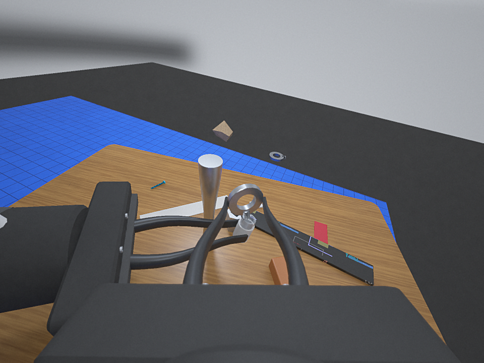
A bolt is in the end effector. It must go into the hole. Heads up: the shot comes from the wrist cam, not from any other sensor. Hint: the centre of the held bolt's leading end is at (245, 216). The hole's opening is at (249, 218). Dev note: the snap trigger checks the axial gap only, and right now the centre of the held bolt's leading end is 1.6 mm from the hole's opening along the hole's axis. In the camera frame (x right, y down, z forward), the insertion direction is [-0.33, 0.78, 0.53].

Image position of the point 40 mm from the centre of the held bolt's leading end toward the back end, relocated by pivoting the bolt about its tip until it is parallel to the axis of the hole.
(260, 186)

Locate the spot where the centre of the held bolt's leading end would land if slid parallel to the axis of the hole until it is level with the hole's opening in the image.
(245, 217)

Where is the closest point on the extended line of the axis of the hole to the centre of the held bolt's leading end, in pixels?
(249, 217)

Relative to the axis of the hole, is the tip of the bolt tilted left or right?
right

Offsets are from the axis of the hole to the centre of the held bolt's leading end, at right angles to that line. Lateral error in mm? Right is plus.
-4.7 mm

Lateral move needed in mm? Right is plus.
4.7 mm

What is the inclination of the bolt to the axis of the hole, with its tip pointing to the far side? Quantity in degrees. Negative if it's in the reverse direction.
10

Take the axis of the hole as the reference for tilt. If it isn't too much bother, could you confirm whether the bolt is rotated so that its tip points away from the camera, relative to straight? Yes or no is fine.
Yes
